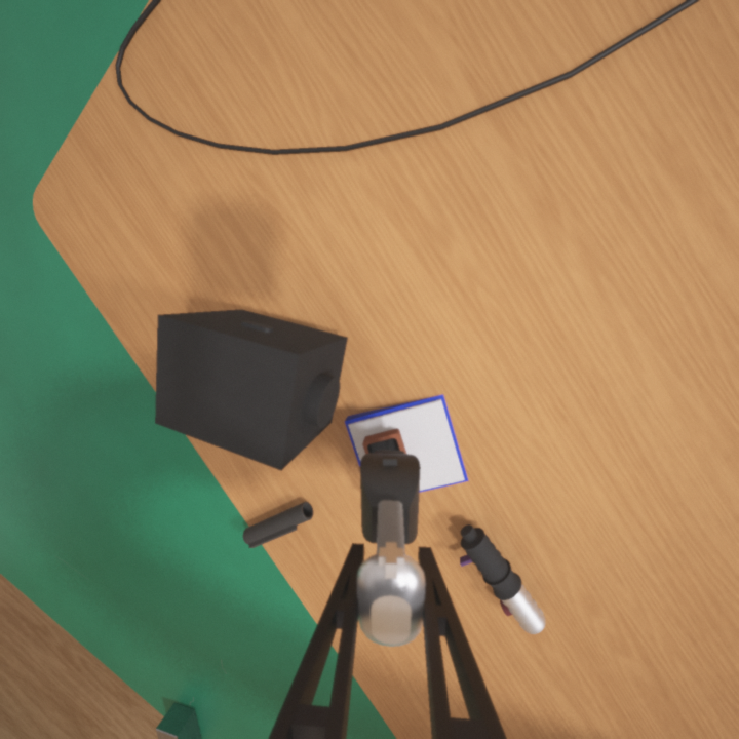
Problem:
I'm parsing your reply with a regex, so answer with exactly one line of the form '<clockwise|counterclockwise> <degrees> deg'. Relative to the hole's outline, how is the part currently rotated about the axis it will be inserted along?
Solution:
clockwise 18 deg

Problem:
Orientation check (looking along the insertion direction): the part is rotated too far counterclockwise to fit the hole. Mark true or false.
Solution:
False

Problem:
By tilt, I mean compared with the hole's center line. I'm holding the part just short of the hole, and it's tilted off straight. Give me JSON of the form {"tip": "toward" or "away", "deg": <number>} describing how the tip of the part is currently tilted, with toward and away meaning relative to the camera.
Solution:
{"tip": "toward", "deg": 9}

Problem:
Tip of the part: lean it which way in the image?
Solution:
Right

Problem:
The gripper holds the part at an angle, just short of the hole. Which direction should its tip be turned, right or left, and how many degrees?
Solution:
Right, 4 degrees

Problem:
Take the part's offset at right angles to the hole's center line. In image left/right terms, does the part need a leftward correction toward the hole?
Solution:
Yes

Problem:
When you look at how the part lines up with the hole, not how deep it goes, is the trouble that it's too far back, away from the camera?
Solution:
No

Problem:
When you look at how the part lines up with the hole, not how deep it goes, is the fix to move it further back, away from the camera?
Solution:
Yes

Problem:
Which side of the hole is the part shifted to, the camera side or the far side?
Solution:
The camera side, 2.0 mm.
